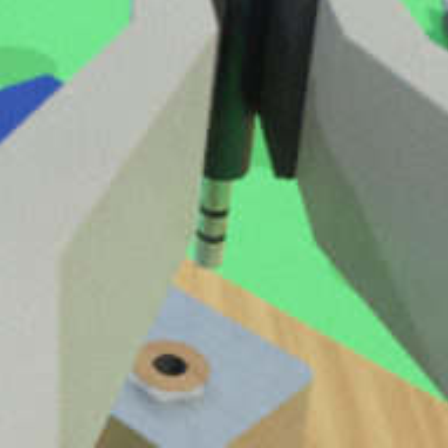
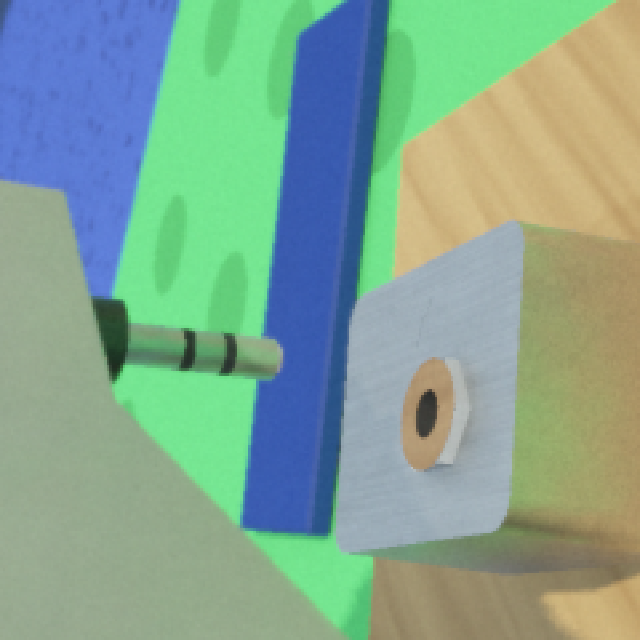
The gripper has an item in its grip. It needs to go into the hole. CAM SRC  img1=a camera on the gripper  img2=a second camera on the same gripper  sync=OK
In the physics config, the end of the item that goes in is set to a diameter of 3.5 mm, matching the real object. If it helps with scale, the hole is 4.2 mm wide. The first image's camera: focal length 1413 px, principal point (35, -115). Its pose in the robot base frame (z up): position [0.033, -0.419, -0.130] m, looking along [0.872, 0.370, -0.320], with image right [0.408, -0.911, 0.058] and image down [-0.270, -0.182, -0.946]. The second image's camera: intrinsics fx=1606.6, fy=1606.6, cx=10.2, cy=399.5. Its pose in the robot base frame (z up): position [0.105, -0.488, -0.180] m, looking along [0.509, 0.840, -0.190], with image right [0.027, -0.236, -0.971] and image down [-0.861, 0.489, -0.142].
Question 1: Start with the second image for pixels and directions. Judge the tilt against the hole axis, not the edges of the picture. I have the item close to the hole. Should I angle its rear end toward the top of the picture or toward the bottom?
Top

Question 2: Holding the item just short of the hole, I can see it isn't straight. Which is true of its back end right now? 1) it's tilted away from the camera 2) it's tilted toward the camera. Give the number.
2

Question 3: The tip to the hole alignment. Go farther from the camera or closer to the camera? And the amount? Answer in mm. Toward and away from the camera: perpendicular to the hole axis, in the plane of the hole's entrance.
1.8 mm farther

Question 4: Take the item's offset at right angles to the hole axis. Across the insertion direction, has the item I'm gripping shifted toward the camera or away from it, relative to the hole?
It has shifted toward the camera.

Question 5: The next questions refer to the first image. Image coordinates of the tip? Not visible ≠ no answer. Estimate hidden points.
(207, 263)

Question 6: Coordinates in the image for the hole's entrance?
(170, 365)

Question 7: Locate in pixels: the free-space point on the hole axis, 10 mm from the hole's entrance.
(177, 295)

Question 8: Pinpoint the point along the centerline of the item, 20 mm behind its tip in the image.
(225, 119)

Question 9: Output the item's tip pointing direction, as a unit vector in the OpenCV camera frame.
[-0.05, 0.92, 0.38]

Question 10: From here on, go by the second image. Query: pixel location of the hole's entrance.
(426, 414)

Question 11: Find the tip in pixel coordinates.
(276, 360)

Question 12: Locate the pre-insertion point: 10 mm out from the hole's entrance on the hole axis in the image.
(317, 397)

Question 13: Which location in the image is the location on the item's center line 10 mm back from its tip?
(162, 347)

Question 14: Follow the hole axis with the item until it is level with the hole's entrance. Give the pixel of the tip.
(441, 386)

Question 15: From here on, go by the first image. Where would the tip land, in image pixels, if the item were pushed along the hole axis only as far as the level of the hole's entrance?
(195, 367)
